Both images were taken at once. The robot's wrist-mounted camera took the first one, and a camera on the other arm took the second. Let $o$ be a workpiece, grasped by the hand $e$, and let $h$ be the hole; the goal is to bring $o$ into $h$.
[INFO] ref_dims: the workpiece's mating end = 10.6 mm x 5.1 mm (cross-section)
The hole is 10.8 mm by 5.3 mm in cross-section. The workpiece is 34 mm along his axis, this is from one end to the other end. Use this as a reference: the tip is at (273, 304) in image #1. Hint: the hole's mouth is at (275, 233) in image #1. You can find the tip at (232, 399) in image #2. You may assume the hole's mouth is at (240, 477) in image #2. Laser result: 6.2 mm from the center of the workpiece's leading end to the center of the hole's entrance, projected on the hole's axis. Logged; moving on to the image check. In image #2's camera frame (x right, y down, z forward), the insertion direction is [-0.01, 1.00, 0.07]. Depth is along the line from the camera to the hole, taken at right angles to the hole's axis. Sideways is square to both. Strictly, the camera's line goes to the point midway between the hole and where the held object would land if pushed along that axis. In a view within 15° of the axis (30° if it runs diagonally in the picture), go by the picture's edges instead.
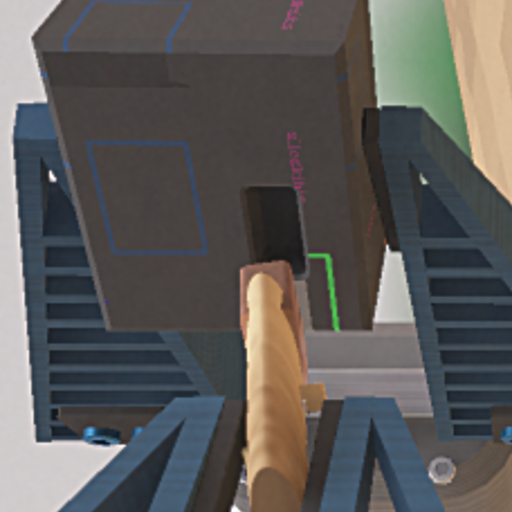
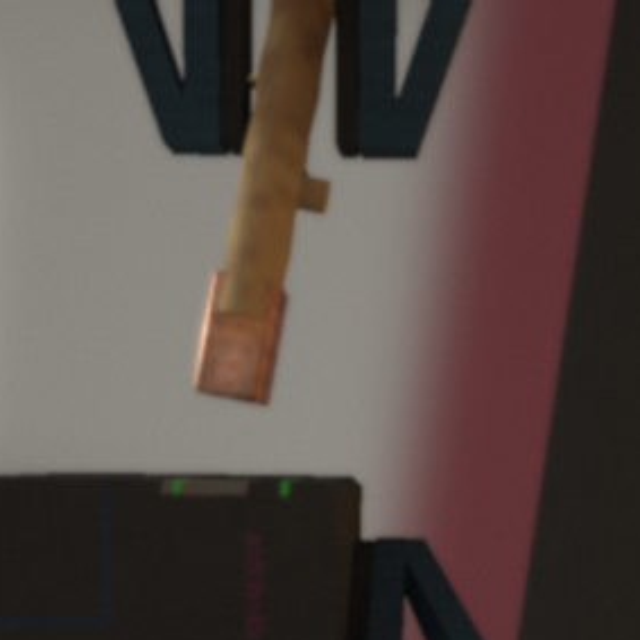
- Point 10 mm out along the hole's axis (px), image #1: (259, 285)
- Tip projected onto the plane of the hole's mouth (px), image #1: (282, 272)
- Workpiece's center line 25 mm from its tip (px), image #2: (290, 79)
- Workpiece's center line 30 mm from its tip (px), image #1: (280, 498)
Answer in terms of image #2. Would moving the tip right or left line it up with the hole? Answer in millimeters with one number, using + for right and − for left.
+1
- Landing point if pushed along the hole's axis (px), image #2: (232, 478)
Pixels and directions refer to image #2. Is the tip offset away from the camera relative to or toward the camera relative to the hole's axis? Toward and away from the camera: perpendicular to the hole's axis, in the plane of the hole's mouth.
Toward
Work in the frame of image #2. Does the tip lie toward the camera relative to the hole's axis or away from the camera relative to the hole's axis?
Toward
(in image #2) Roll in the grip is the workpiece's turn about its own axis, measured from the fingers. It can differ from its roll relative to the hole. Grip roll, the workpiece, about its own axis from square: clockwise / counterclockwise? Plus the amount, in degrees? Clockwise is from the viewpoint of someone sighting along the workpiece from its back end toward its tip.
Counterclockwise, 3°
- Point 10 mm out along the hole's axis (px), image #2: (240, 355)
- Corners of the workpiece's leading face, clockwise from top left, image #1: (240, 266), (288, 259), (305, 340), (259, 346)
